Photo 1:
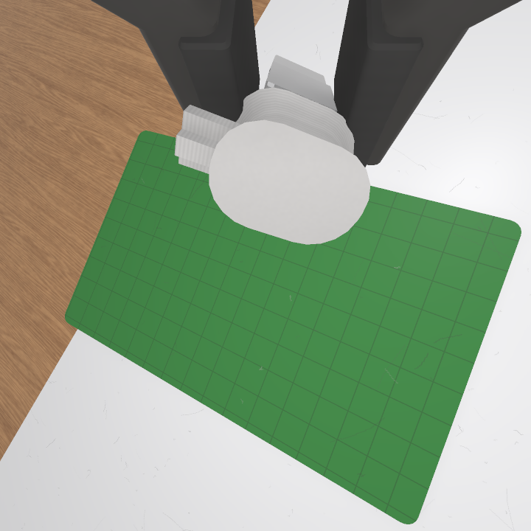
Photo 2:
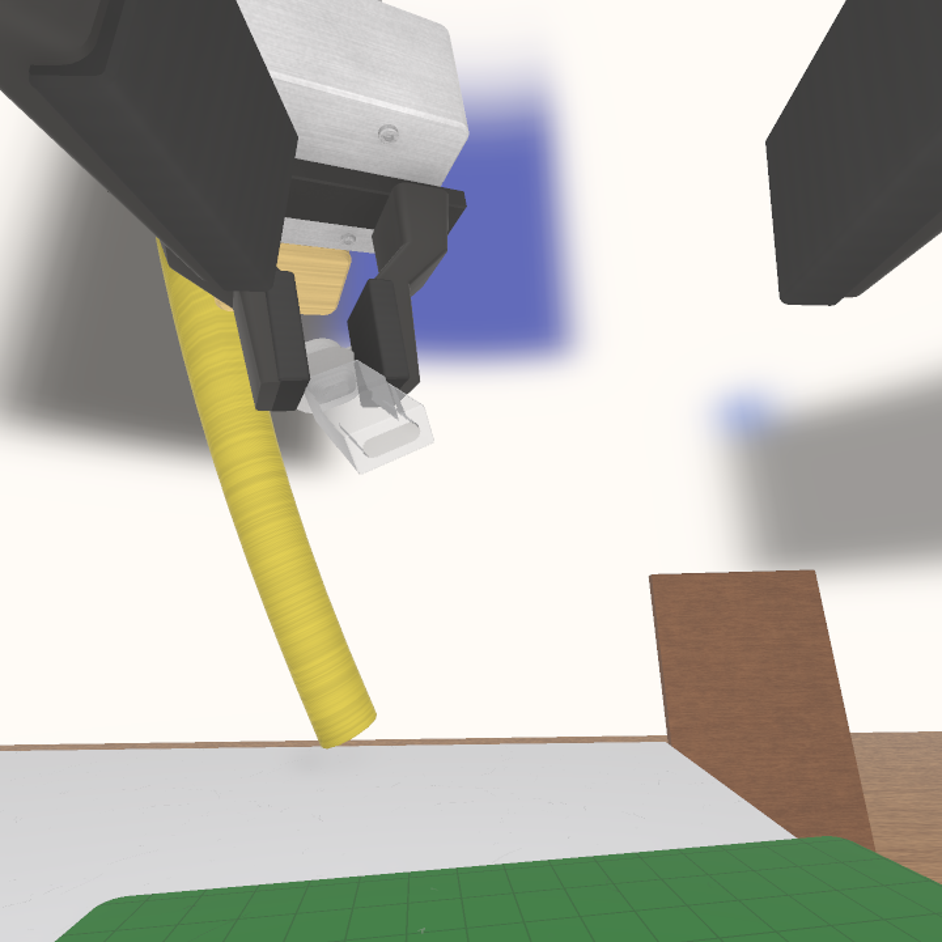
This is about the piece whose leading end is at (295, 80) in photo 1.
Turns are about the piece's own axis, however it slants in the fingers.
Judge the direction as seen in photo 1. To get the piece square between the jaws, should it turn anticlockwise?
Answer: yes
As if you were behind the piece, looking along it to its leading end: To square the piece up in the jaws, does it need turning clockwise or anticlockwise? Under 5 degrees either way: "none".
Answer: anticlockwise
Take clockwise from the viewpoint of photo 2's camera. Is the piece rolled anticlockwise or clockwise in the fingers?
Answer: anticlockwise
